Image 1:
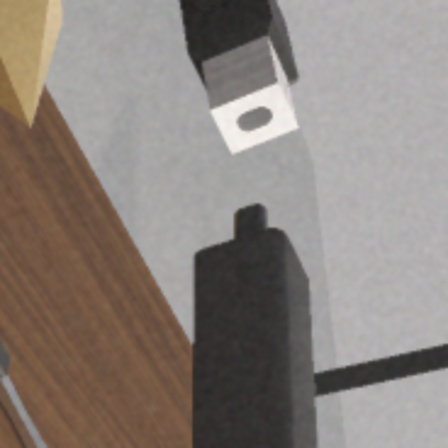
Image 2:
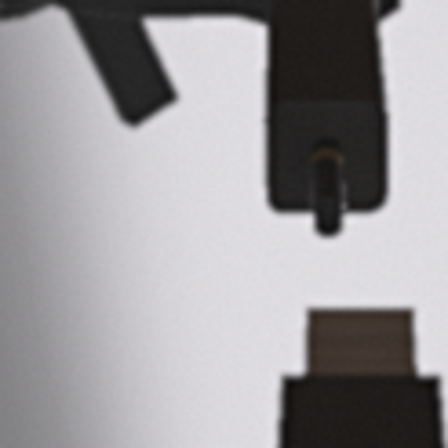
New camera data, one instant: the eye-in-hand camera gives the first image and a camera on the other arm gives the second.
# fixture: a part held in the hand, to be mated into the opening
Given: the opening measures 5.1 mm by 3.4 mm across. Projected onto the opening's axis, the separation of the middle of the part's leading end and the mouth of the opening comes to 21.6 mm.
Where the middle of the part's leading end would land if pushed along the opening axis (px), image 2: [325, 338]
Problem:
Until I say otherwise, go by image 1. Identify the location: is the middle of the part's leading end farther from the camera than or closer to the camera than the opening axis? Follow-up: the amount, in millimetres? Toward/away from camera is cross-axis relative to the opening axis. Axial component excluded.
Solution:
Closer, 2.1 mm
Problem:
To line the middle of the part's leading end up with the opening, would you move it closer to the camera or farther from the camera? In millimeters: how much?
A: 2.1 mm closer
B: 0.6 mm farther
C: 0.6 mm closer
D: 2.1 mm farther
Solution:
D
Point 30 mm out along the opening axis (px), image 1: [283, 265]
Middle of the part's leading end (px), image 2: [328, 218]
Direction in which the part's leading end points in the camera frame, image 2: [-0.01, 0.52, -0.85]
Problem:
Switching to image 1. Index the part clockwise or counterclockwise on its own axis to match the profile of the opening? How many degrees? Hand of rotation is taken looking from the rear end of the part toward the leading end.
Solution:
0 deg
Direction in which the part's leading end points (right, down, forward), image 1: [0.03, -0.77, 0.64]
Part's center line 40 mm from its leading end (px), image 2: [322, 18]
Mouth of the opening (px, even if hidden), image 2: [360, 364]
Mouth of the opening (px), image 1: [254, 119]
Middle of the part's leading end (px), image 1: [250, 213]
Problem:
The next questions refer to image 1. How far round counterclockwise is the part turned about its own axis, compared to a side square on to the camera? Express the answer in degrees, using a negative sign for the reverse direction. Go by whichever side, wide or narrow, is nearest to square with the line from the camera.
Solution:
20
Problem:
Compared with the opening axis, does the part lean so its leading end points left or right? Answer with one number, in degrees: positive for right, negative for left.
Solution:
6
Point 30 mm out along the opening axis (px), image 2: [358, 201]
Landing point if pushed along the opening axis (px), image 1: [231, 111]
